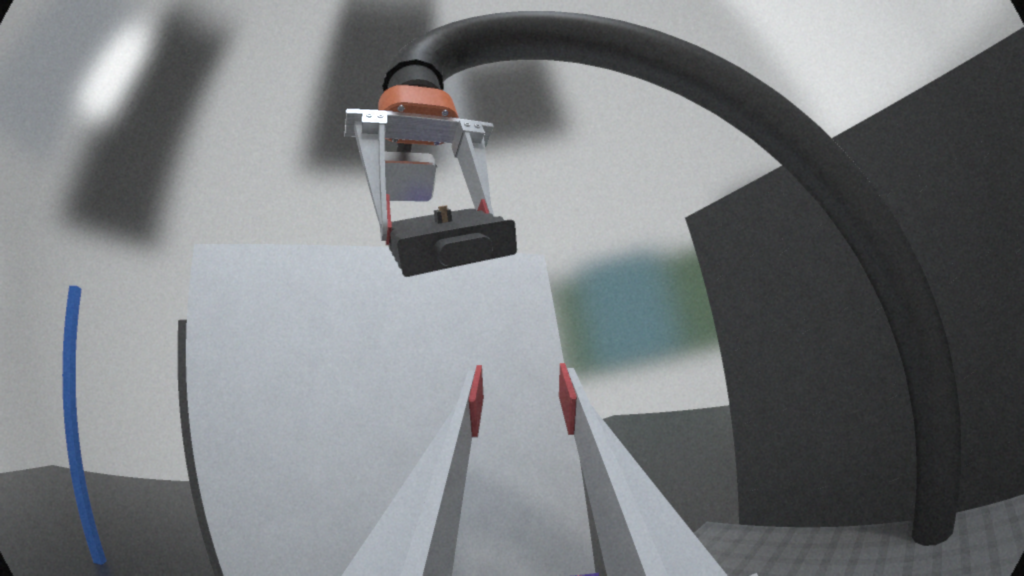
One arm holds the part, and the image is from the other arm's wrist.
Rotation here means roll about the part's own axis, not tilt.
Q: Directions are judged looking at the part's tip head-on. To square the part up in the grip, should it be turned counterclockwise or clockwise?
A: Clockwise

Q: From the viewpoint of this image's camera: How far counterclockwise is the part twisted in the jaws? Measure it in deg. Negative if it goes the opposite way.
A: 11
